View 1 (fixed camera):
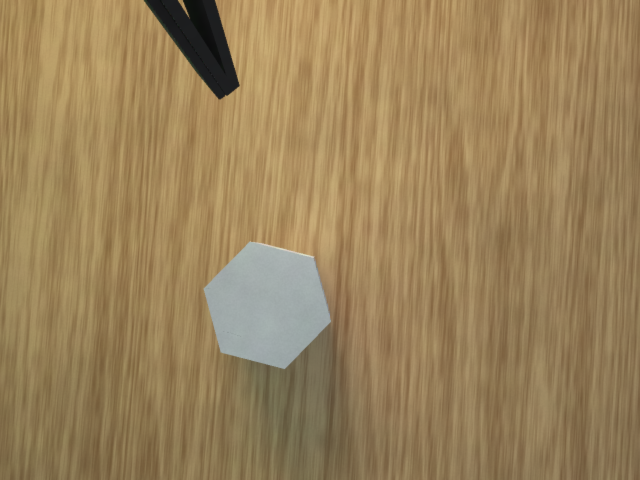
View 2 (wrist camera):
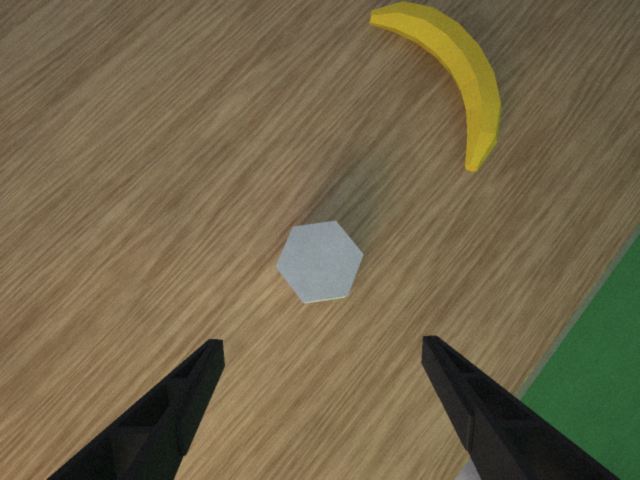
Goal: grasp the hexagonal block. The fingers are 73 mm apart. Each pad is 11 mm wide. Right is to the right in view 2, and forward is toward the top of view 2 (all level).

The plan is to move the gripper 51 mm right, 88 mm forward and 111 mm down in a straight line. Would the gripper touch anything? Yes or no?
Yes
